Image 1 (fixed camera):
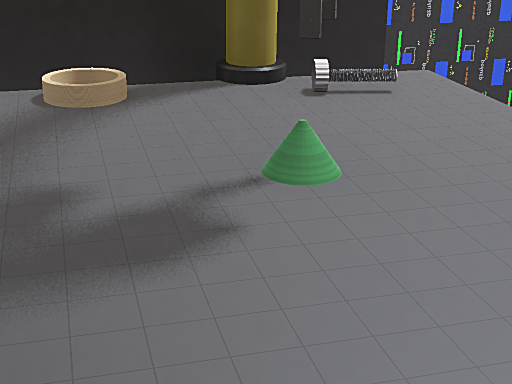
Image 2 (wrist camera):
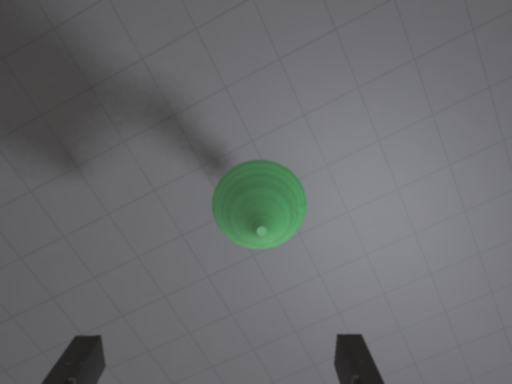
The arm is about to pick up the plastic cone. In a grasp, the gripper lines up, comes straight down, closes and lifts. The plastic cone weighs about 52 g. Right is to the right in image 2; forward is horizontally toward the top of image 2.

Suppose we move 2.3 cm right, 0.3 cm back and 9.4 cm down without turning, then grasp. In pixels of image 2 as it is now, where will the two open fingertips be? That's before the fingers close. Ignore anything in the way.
(202, 242) and (333, 242)

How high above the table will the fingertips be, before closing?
2.8 cm

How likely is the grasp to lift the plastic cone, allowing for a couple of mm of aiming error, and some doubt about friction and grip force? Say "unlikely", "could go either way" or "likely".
unlikely
